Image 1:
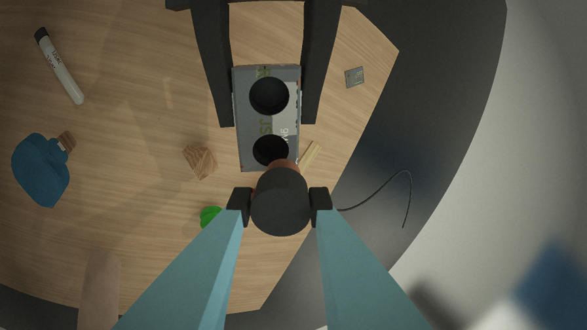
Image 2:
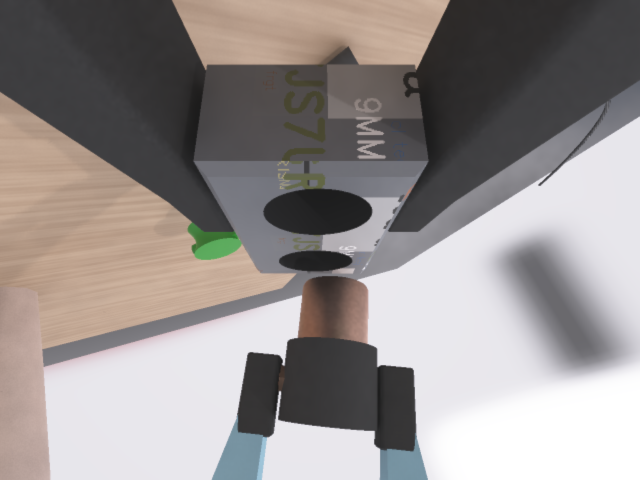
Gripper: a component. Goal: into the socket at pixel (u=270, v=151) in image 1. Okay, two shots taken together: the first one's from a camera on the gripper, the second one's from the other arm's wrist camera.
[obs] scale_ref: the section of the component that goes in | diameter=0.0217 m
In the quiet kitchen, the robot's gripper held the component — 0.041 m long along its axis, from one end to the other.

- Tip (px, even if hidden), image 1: [282, 174]
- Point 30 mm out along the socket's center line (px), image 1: [271, 179]
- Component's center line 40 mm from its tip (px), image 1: [280, 213]
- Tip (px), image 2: [335, 287]
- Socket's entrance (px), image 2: [315, 262]
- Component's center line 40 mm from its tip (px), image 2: [327, 422]
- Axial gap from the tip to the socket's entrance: 0.5 cm
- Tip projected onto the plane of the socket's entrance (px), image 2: [335, 273]
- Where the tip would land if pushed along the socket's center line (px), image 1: [282, 170]
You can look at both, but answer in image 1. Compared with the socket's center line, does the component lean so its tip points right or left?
Right
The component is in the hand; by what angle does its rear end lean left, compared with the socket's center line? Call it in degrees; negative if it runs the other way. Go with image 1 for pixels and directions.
5.0
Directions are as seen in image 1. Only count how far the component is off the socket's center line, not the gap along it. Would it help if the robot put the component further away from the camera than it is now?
No
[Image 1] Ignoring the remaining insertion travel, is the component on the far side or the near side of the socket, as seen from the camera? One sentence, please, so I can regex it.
It is on the far side.
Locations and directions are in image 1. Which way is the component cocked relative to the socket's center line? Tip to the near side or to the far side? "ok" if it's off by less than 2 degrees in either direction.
Far side
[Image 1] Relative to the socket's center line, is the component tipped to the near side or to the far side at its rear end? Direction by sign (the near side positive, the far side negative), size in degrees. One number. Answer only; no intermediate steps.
6.9
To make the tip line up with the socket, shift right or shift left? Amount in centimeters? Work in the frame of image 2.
Left, 0.6 cm
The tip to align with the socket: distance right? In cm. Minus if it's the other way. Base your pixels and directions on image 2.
-0.6
